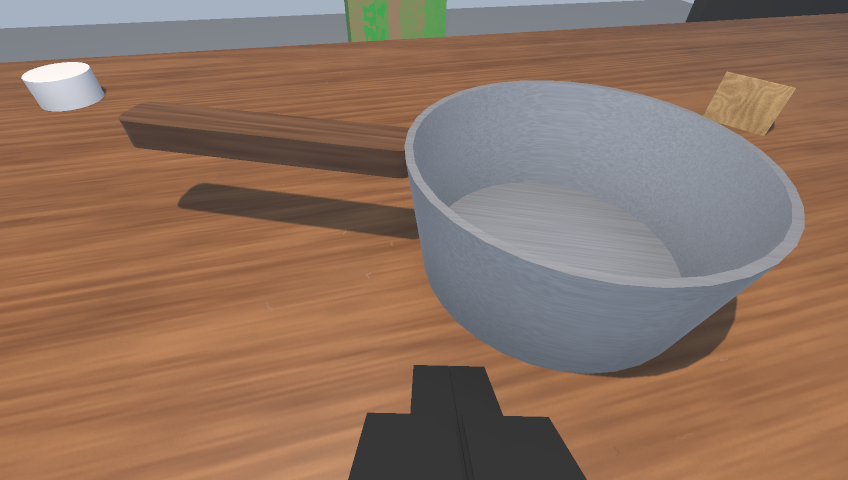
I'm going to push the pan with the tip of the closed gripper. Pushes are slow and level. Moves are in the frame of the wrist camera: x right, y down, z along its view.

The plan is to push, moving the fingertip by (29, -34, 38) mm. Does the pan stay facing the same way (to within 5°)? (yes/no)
yes

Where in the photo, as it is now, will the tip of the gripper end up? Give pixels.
(507, 284)

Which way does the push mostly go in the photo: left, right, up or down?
up

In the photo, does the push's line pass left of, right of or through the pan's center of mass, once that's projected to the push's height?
Through it

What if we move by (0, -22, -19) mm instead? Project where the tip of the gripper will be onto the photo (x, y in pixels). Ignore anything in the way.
(451, 344)

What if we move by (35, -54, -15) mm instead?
(563, 240)

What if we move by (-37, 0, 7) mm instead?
(344, 386)
